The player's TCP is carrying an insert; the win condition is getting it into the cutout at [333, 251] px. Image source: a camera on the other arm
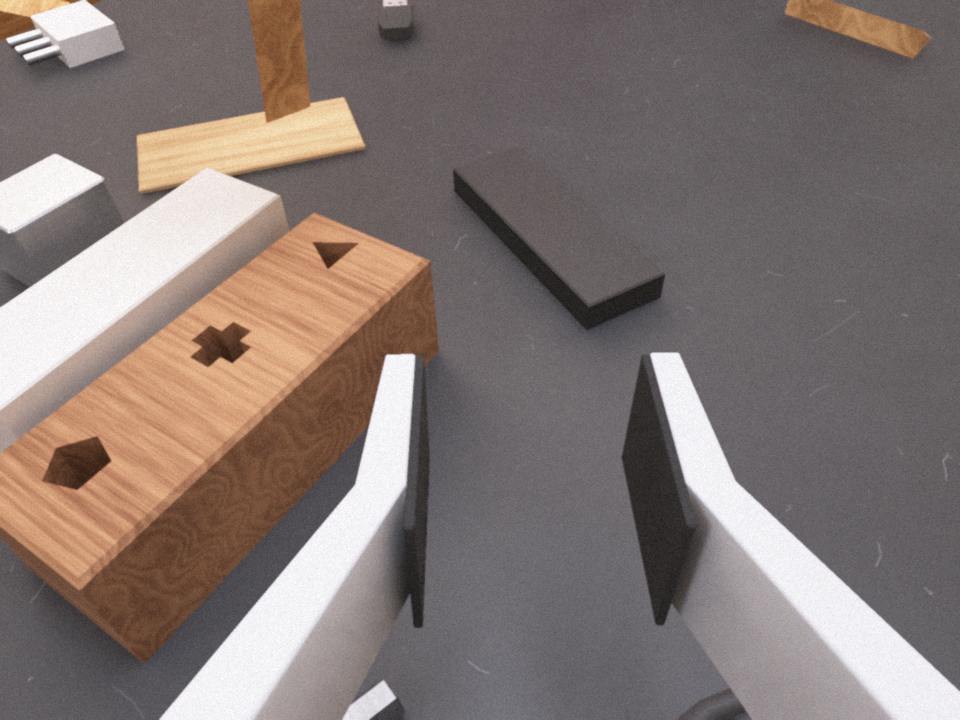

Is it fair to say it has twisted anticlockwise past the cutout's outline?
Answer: No
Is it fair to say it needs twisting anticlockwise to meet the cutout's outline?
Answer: Yes
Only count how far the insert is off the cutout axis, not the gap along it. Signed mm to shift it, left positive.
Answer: -5.0 mm
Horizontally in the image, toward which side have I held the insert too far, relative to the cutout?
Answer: The left.
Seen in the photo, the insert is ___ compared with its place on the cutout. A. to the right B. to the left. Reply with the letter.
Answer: B
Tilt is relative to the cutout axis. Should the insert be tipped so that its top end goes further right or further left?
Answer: left
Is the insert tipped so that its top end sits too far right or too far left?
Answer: right
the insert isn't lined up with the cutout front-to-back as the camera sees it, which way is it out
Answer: back, away from the camera
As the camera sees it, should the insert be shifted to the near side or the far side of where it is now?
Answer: the near side
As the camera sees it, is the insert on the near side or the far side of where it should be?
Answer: the far side
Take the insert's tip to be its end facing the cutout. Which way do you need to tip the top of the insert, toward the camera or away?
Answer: away
